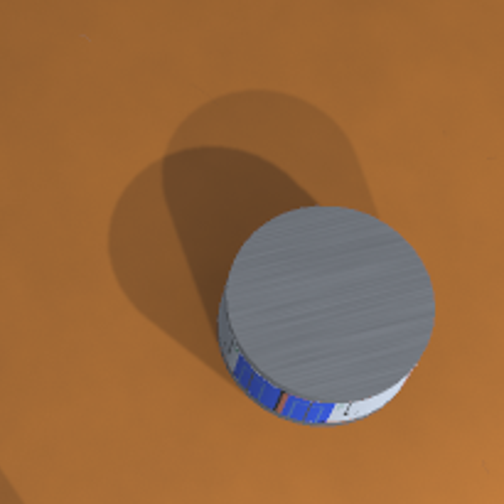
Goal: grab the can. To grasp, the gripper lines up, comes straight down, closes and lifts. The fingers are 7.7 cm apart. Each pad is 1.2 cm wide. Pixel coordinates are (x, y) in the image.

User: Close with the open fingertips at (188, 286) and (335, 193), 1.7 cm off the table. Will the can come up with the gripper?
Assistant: No
